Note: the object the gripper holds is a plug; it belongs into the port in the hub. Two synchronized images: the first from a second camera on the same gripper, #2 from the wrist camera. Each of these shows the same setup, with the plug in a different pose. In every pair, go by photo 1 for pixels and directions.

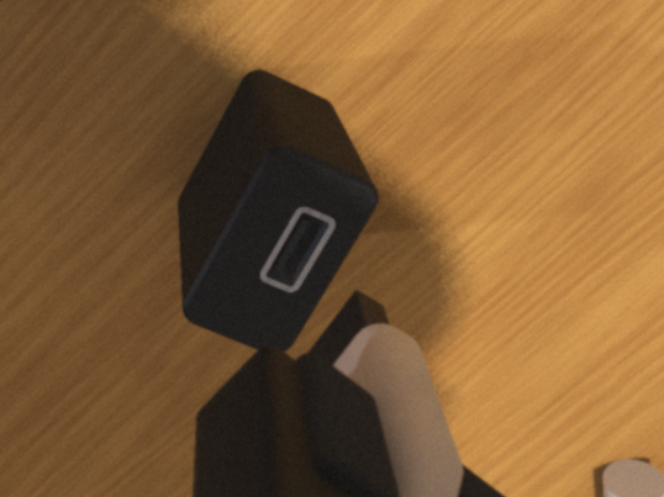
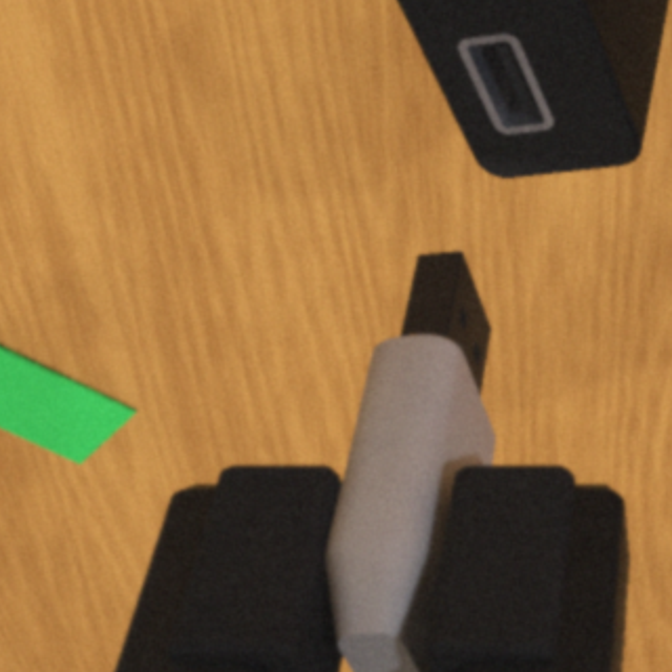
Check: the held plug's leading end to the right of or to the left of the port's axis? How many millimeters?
2.8 mm right
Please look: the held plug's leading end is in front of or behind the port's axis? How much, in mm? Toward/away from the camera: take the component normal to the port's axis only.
1.5 mm in front
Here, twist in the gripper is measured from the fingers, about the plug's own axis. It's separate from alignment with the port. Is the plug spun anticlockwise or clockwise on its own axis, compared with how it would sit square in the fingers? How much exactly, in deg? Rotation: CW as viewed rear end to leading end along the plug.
8° anticlockwise
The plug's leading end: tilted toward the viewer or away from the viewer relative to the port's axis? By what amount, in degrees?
3° away
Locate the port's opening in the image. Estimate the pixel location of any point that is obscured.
[297, 250]
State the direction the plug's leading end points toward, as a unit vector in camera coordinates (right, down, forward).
[0.00, -0.28, 0.96]

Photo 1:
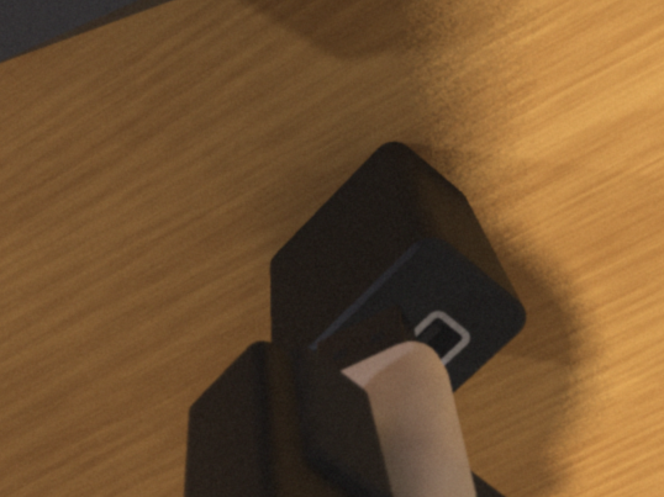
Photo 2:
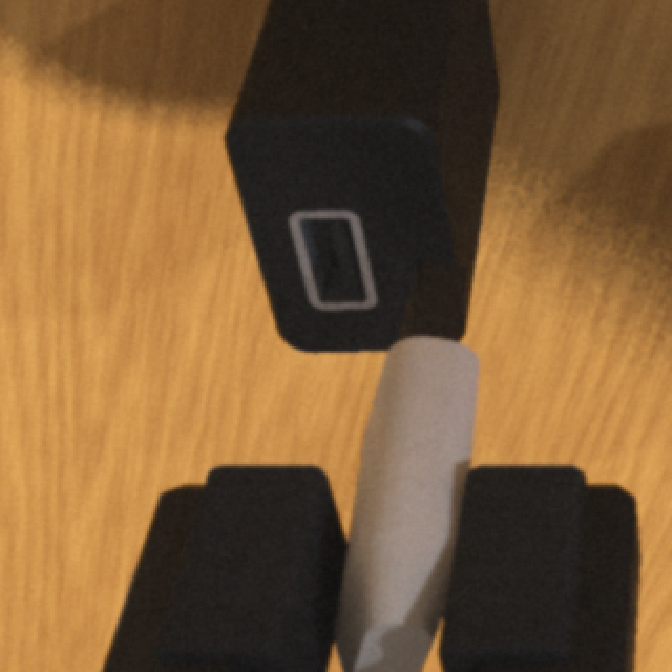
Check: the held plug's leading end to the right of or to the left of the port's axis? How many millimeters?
6.2 mm left
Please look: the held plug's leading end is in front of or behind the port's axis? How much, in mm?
8.6 mm in front
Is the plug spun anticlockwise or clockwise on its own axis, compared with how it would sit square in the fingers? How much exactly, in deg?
18° clockwise
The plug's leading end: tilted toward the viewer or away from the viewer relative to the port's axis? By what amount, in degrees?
1° away
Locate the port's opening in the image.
[418, 356]
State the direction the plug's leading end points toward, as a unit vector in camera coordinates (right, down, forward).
[0.10, -0.28, 0.96]

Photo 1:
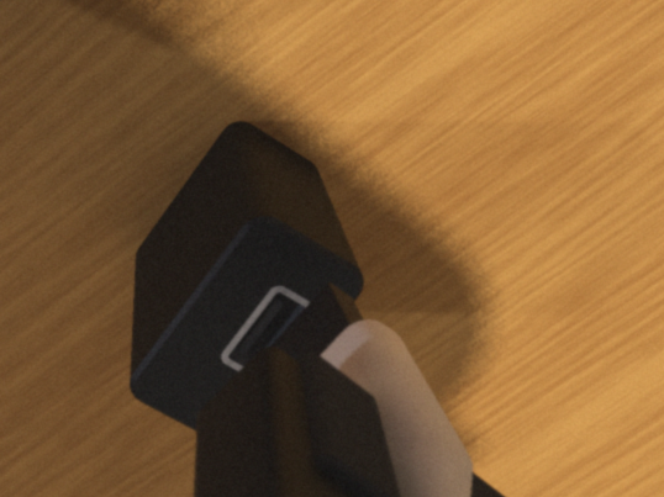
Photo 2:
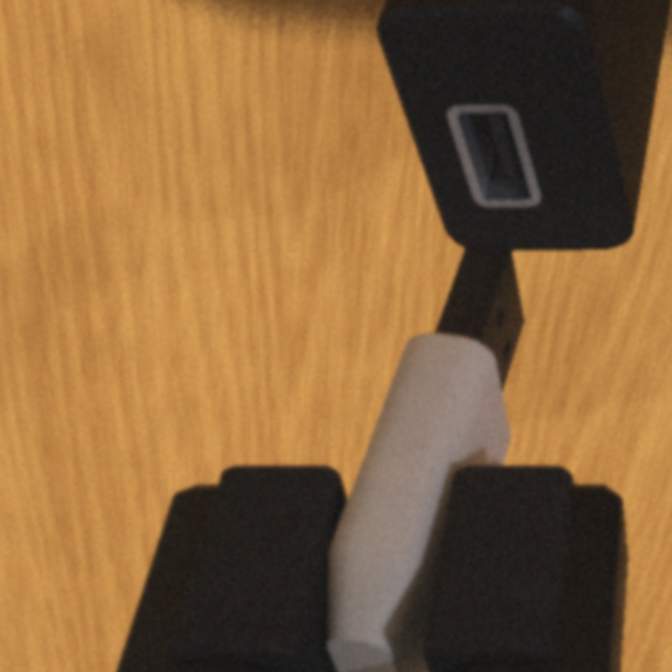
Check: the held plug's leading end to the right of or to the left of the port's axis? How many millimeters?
6.0 mm right
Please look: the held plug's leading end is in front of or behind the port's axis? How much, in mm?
5.6 mm in front
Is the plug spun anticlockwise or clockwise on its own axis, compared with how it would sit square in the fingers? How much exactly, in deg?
0°
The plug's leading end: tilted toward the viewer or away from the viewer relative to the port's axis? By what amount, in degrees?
3° toward
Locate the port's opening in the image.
[266, 332]
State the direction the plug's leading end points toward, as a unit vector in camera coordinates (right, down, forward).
[-0.16, -0.32, 0.93]
